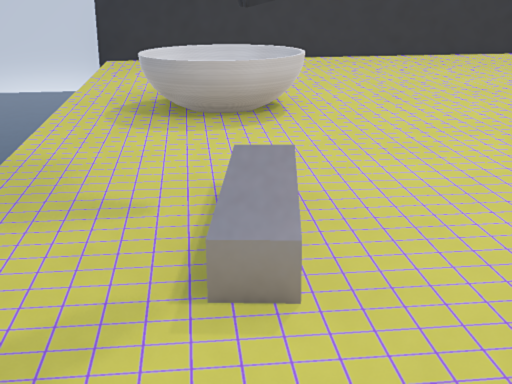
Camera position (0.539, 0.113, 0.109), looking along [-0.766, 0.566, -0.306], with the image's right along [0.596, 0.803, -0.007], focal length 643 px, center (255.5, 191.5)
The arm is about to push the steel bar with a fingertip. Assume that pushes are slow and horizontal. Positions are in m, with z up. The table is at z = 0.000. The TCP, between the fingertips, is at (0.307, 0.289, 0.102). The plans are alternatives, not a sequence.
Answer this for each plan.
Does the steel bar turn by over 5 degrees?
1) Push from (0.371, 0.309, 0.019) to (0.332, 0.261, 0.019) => Yes
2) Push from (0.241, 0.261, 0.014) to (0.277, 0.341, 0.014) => Yes
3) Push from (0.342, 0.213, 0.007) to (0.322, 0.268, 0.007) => Yes
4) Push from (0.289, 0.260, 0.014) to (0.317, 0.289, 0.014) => Yes
